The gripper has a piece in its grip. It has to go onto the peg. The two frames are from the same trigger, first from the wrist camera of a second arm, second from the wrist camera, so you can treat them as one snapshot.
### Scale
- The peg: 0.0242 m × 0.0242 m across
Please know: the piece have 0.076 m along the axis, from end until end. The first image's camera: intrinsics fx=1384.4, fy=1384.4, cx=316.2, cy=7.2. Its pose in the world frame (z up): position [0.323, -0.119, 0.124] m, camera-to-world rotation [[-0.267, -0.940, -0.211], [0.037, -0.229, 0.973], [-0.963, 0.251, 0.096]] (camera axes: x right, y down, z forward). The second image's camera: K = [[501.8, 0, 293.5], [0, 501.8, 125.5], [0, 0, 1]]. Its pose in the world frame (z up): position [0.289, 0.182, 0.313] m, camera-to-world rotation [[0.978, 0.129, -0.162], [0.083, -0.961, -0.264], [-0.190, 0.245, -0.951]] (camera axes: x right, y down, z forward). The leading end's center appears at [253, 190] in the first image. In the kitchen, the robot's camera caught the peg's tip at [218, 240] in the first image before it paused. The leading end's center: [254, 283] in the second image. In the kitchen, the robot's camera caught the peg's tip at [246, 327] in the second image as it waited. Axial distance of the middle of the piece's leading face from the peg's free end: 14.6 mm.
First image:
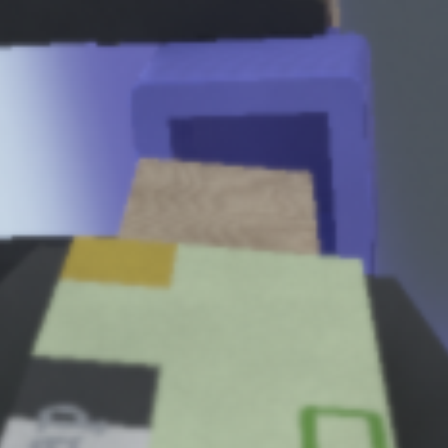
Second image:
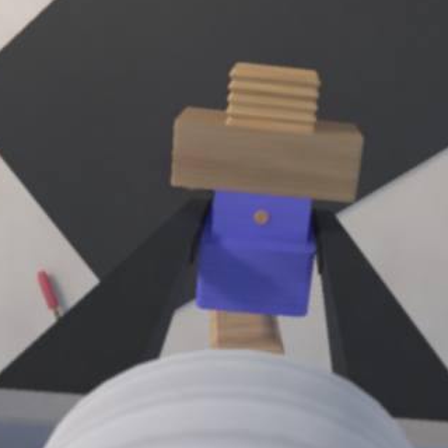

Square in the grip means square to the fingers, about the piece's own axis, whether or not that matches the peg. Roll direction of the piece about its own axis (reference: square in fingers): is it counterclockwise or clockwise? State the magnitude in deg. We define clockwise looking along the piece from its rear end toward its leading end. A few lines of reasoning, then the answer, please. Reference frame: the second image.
Across its leading end, its midline runs from [203, 278] to [305, 287]
Square in the fingers, that would run from [203, 278] to [305, 287]
So it's rolled about 0°
=> 0 degrees
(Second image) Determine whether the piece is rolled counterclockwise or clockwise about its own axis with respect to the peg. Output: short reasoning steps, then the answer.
Across its leading end, its midline runs from [203, 278] to [305, 287]
Matched to the peg, that would run from [202, 283] to [304, 283]
So it's rolled about 10° clockwise
=> clockwise
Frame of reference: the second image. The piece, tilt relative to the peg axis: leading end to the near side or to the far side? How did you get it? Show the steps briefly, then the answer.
Leading end at [254, 283]
50 mm back along its center line: [268, 147]
If it were straight, that would be at [261, 152]
The difference has a component of 6.4 px to the far side
At about 1.19 px/mm, that's 6.4 / 1.19 = 5.4 mm
Its rear end leans asin(5.4 / 50) = 6° that way, so its leading end points to the near side
=> near side
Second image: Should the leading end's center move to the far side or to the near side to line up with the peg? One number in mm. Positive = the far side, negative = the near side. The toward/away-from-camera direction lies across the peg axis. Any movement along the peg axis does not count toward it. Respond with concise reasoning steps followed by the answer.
The second image: leading end at [254, 283], peg at [246, 327]
The first image: leading end at [253, 190], peg at [218, 240]
Let g be the gap along the axis, d the offset away from the second image's camera, and s the offset to the right in the second image
s ≈ 2.3 mm
In the second image it looks 14.3 mm out along the axis: 0.75 g + 0.67 d - 0.01 s = 14.3
In the first image it looks 4.8 mm across the axis (right is positive): 0.99 d - 0.12 s = 4.8
Solving: g = 14.5 mm, d = 5.1 mm
=> -5.1
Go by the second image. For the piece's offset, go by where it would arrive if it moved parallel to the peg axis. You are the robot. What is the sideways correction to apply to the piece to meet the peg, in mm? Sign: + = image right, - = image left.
-2.3 mm
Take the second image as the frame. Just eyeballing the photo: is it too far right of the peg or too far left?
It's too far right.
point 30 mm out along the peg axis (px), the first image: [223, 172]
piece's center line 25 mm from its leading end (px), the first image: [270, 134]
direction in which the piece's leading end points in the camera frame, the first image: [-0.07, 0.26, -0.96]
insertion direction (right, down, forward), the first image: [0.04, 0.21, -0.98]
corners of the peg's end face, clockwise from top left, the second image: [216, 309], [270, 305], [278, 346], [218, 351]
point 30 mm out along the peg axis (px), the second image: [249, 254]
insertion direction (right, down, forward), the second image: [-0.07, 0.94, 0.34]
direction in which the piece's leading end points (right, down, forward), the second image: [-0.11, 0.97, 0.23]
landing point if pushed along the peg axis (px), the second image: [252, 317]
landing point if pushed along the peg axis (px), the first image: [252, 224]
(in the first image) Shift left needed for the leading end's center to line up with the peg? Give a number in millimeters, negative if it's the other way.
4.9
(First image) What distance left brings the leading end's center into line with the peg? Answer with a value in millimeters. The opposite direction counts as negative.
4.9
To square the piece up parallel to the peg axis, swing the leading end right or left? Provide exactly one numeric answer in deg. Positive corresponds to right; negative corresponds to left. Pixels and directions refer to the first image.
6
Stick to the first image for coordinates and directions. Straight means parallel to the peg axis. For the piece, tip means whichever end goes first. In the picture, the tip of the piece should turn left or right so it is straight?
right
